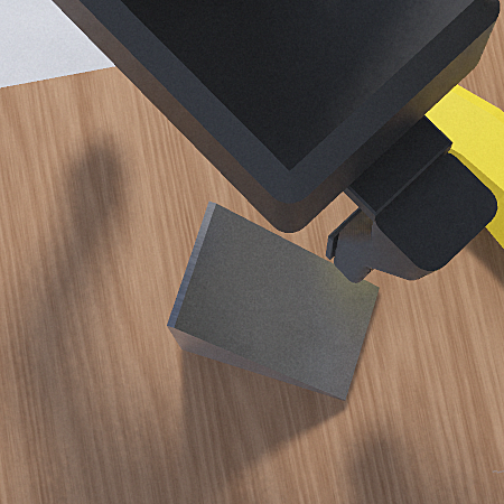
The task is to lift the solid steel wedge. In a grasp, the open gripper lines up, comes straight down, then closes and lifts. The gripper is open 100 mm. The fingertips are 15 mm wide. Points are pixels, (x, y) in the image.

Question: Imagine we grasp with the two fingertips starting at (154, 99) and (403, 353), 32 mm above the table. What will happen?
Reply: It slips out of the fingers as they lift.
